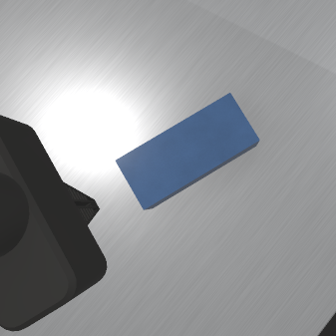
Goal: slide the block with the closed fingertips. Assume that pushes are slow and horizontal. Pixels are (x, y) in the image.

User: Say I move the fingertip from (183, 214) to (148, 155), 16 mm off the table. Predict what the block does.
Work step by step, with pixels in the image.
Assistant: In the image, it goes mostly up.
The center of mass is at (189, 152).
The push's line passes left of the center of mass.
Pushing up, left of the center of mass, turns it clockwise.
Answer: It slides, and turns clockwise by about 40° (seen from above).
